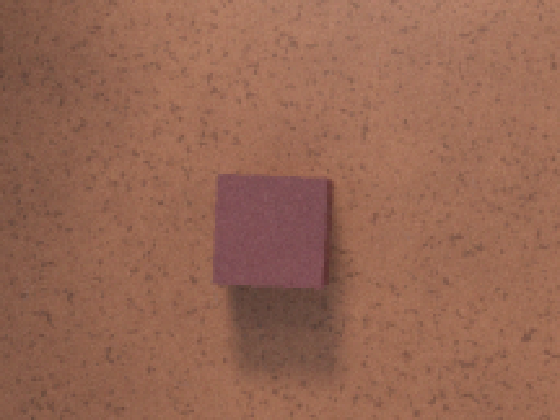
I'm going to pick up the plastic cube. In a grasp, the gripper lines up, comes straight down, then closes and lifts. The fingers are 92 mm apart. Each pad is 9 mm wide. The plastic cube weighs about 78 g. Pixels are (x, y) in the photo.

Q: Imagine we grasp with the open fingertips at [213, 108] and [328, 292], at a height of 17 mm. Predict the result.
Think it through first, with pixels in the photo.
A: Way in: clear.
The fingers overlap it by 27 mm from their tips.
Width at the pads: 54 mm
Once gripped, the pads press on it about 15° from head-on.
Weight: about 78 g
Center of mass: [275, 230], 7 mm horizontally from the middle of where it's gripped
The pads can hold that.
Answer: It's held firmly, and lifts cleanly.
